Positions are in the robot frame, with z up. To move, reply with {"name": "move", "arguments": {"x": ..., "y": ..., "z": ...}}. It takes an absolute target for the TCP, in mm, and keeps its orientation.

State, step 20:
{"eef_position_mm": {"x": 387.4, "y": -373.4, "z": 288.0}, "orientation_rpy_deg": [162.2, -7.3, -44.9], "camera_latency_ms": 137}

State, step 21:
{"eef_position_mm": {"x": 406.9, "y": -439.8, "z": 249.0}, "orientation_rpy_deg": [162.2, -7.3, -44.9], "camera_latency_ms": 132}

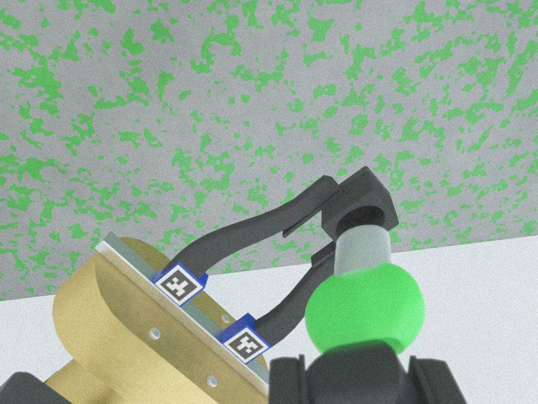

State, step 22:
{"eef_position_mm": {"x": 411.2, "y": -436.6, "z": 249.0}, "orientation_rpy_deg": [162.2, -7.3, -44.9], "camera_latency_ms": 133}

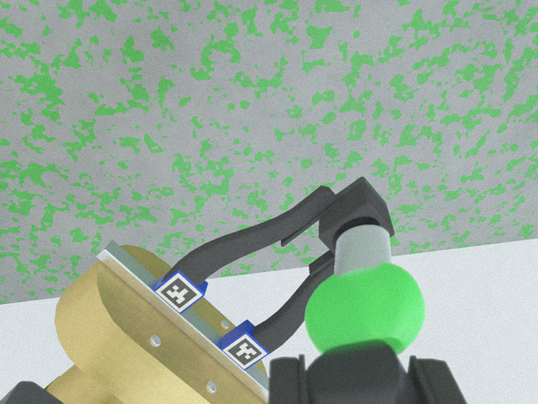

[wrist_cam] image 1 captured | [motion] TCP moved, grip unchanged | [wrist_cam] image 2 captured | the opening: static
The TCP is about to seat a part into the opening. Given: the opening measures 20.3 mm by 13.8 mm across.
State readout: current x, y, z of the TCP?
{"x": 411.2, "y": -436.6, "z": 249.0}
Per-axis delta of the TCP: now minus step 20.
{"x": 23.8, "y": -63.2, "z": -39.0}
